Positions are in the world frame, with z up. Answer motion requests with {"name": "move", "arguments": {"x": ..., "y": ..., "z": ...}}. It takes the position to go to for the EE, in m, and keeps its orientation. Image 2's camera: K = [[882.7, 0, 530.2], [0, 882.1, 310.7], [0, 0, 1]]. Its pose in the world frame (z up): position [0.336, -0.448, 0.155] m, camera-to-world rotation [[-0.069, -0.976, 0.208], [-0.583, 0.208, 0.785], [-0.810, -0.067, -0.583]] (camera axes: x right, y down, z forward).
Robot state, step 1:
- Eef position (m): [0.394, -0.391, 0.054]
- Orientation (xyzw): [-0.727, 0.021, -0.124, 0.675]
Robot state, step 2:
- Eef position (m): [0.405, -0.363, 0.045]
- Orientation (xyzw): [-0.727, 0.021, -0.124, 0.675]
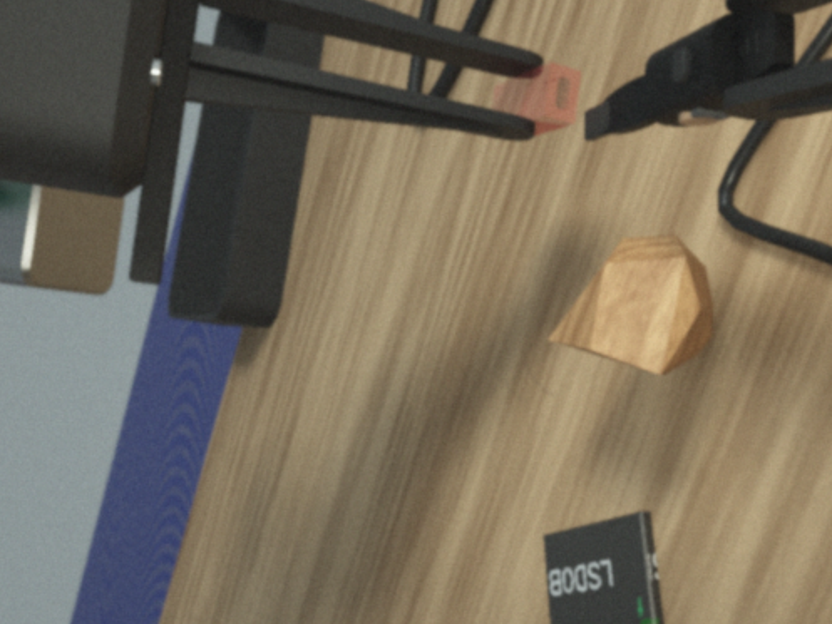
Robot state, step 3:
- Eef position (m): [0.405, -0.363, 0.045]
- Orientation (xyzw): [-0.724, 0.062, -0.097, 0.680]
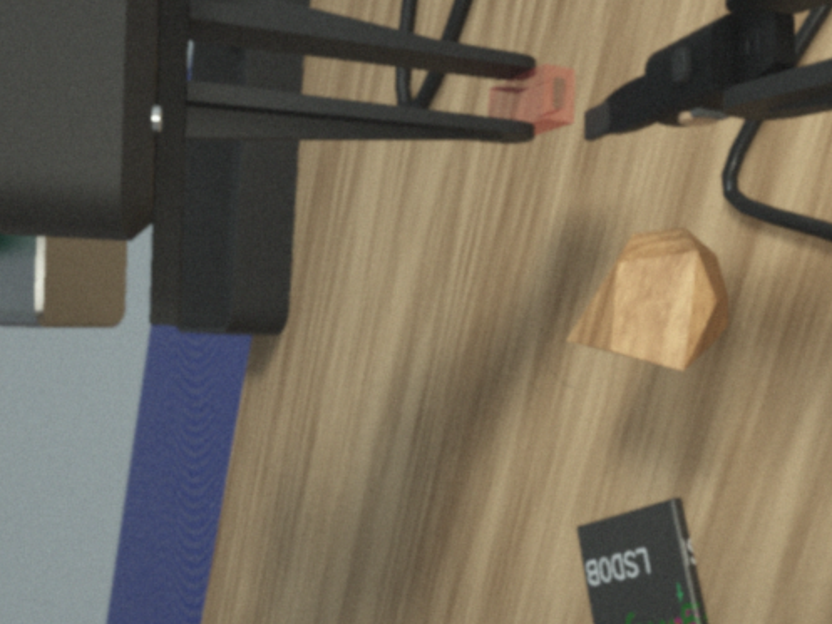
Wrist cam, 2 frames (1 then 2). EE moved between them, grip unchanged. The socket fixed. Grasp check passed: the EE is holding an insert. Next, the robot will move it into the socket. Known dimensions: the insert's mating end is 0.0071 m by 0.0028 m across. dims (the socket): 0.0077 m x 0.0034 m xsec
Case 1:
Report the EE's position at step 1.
[0.394, -0.391, 0.054]
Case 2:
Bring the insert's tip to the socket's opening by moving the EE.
{"name": "move", "arguments": {"x": 0.417, "y": -0.354, "z": 0.045}}
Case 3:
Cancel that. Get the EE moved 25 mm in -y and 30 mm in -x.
{"name": "move", "arguments": {"x": 0.375, "y": -0.388, "z": 0.045}}
